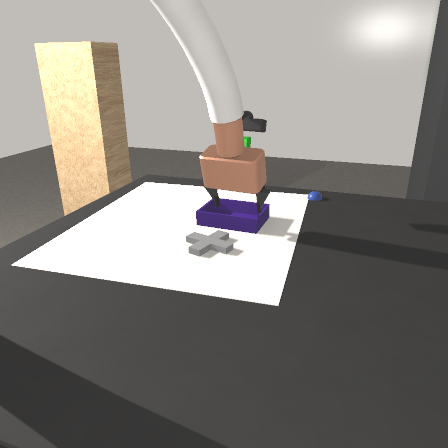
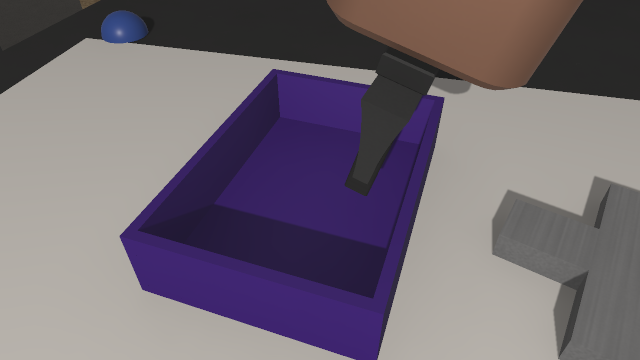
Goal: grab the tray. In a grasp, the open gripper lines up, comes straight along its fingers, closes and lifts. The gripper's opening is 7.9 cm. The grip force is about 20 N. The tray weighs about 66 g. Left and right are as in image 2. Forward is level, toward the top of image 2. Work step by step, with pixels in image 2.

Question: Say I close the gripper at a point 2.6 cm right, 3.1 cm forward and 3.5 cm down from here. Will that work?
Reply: Open fingertips: [411, 194] and [447, 106]
Their height above the table: 0.4 cm
Way in: a finger hits the tray at [427, 158].
Answer: No
